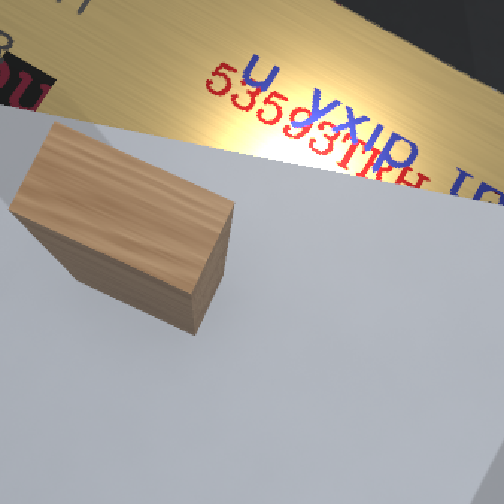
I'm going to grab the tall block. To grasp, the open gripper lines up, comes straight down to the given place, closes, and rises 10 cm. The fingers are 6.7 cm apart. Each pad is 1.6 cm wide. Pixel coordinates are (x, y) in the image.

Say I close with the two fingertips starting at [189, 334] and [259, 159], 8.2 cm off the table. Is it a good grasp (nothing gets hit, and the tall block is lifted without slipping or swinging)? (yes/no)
yes
